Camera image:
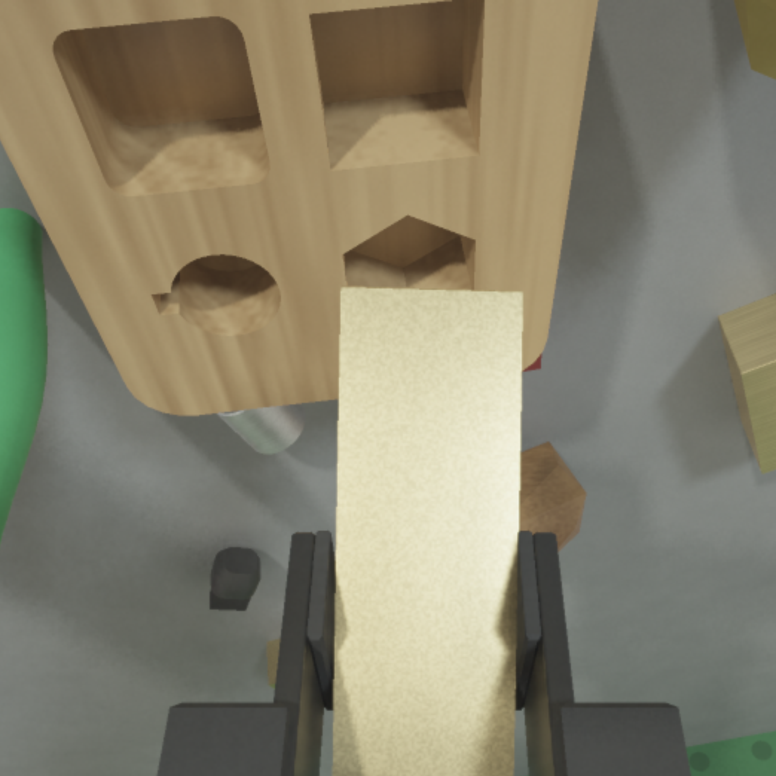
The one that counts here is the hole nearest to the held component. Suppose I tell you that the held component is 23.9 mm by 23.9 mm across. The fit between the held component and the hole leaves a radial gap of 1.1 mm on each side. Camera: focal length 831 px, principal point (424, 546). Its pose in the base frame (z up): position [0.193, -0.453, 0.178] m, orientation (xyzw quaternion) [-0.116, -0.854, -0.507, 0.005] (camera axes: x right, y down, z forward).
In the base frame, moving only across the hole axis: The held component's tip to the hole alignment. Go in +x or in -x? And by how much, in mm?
-x, 2.5 mm
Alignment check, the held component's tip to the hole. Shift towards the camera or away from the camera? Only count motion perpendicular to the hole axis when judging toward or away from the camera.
towards
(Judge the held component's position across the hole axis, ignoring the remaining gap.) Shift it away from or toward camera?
Toward
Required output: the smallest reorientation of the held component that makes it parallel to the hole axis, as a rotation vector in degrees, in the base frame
[28, -13, 0]
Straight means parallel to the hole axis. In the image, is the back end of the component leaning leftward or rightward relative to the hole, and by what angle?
Leftward, 11°
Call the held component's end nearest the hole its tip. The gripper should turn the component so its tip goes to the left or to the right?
So the tip goes to the left.
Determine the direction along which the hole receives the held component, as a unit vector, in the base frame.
[0.00, 0.00, -1.00]
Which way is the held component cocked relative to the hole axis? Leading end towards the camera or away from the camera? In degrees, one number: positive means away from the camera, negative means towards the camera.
-29
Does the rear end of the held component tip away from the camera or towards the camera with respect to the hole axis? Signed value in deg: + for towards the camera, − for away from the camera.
-29
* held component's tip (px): (428, 312)
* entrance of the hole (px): (401, 91)
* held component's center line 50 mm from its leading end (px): (422, 655)
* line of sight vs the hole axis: 32°
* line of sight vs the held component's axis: 75°
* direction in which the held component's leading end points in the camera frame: [0.02, -1.00, -0.01]
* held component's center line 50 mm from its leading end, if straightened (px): (484, 625)
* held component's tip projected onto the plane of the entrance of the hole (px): (397, 139)
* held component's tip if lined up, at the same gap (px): (435, 267)
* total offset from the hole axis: 8.4 mm
